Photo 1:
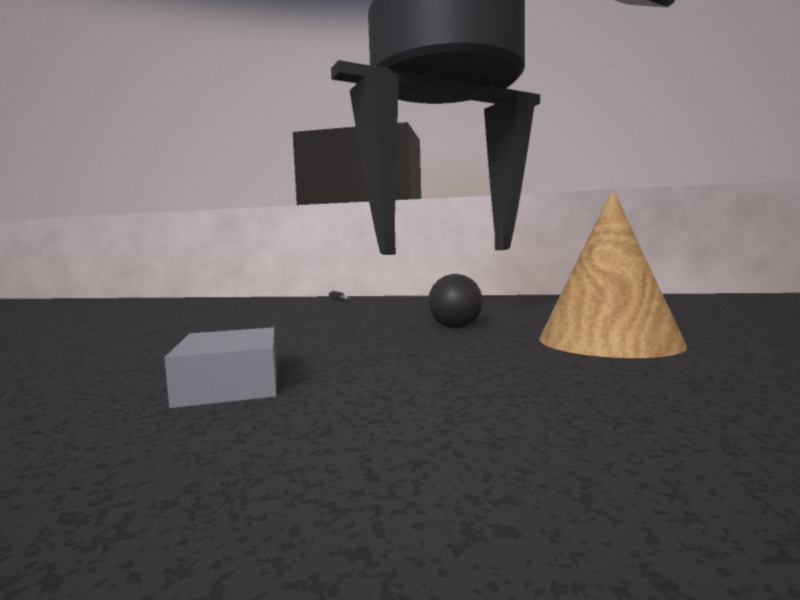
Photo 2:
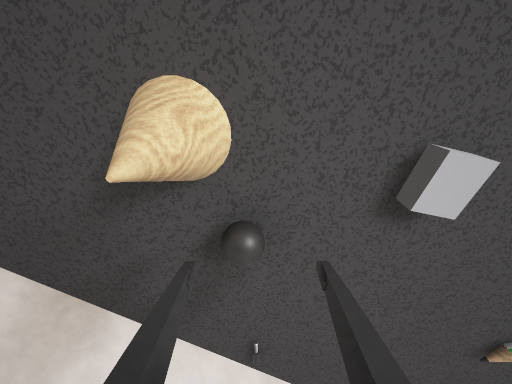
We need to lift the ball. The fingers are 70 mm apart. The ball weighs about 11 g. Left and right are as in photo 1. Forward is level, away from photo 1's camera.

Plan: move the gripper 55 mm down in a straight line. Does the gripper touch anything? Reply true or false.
true
